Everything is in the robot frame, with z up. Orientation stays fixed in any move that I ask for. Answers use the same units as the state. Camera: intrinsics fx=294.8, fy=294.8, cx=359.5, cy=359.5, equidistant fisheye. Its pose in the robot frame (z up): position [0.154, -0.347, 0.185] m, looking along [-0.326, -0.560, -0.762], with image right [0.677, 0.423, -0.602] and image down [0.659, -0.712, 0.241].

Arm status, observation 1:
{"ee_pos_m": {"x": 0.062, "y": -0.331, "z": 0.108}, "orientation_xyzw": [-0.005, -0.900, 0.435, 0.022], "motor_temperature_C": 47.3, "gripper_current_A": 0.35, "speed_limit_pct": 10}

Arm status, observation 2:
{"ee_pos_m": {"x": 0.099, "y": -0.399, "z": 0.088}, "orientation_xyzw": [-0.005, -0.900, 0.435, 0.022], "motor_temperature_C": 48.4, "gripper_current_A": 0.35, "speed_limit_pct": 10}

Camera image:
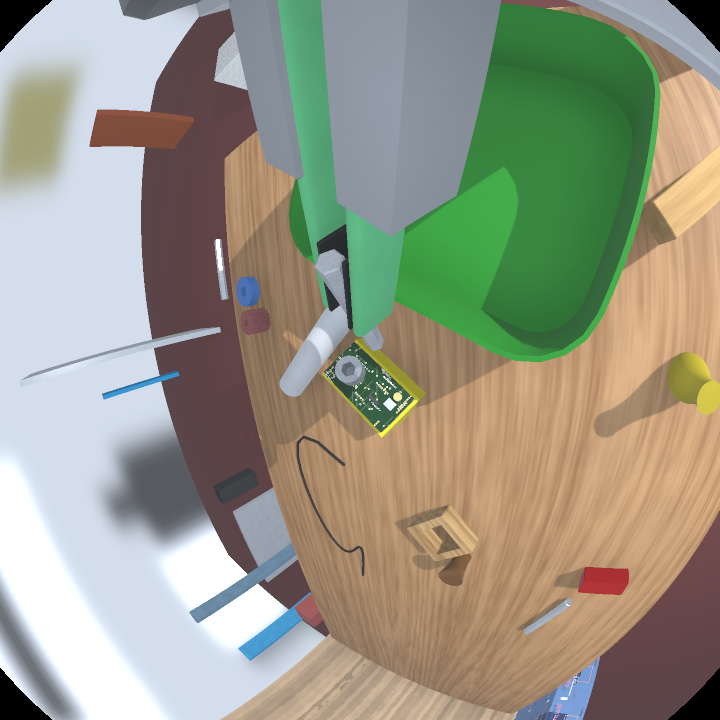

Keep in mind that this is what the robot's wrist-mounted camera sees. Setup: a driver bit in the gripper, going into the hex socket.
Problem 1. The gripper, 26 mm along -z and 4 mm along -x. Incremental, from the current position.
{"x": -0.004, "y": 0.000, "z": -0.026}
